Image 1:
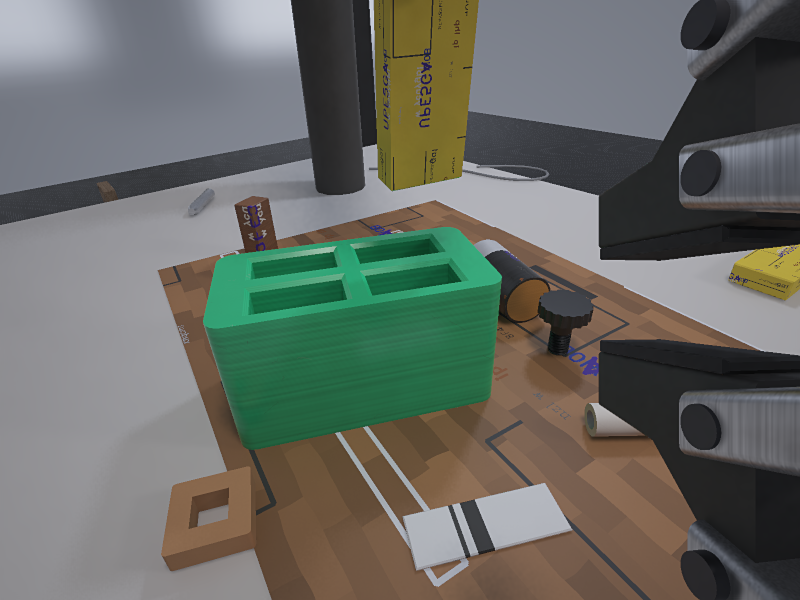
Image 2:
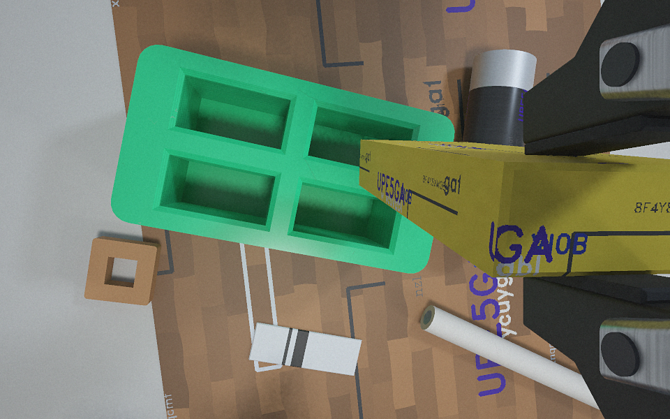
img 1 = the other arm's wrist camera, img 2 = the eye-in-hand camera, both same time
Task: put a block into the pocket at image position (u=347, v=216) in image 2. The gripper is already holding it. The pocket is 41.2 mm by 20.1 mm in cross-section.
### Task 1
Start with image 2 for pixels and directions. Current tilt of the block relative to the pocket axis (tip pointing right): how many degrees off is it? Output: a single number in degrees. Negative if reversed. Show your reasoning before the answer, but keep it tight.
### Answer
Tip at (412, 163)
50 mm back along its center line: (485, 182)
If it were straight, that would be at (491, 150)
The difference has a component of 4.2 px left
At about 4.36 px/mm, that's 4.2 / 4.36 = 1.0 mm
Its rear end leans asin(1.0 / 50) = 1° that way, so its tip points right
Final answer: 1

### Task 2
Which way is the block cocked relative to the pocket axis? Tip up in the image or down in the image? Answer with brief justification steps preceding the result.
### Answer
Tip at (412, 163)
50 mm back along its center line: (485, 182)
If it were straight, that would be at (491, 150)
The difference has a component of 32.6 px down in the image
At about 4.71 px/mm, that's 32.6 / 4.71 = 6.9 mm
Its rear end leans asin(6.9 / 50) = 8° that way, so its tip points up in the image
Final answer: up

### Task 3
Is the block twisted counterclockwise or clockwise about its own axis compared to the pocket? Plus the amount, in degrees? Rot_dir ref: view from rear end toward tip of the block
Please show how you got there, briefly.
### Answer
Across its tip, its midline runs from (411, 182) to (413, 143)
Matched to the pocket, that would run from (407, 182) to (417, 143)
So it's rolled about 11° counterclockwise
Final answer: counterclockwise, 11°

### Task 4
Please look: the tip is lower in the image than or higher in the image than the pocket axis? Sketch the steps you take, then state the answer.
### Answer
Tip at (412, 163), pocket at (347, 216)
Gap along the axis ≈ 37.1 mm
Pushed straight in, it lands at (382, 168)
Its miss has a component of 48.3 px up in the image
Scale that way ≈ 2.44 px/mm
Offset = 48.3 / 2.44 = 19.8 mm
Final answer: higher

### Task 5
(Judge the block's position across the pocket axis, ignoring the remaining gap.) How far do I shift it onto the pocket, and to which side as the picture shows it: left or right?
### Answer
14.7 mm to the left

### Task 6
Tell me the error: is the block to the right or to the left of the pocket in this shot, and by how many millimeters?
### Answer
To the right, 14.7 millimeters

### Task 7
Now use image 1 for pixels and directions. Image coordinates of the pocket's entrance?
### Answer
(412, 275)

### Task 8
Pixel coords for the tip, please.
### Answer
(419, 178)

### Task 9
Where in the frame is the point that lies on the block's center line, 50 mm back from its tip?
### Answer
(424, 57)

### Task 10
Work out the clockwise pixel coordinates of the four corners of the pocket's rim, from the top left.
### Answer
(364, 272), (448, 259), (463, 279), (372, 293)

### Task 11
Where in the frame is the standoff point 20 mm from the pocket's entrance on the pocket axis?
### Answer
(411, 235)

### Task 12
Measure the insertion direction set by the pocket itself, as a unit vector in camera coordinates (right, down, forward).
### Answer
[0.04, 0.85, 0.52]

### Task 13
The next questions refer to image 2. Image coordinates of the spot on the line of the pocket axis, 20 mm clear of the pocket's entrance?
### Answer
(357, 220)

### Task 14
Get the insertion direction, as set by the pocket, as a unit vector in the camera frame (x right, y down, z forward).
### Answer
[-0.16, -0.05, 0.99]

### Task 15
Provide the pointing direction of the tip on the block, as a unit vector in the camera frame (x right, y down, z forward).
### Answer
[-0.14, -0.19, 0.97]

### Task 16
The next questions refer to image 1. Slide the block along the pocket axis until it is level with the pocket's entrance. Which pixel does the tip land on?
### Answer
(420, 252)

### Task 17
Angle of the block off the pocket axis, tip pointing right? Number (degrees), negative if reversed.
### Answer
-3

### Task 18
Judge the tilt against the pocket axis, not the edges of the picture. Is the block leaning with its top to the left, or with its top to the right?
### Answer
Top to the right
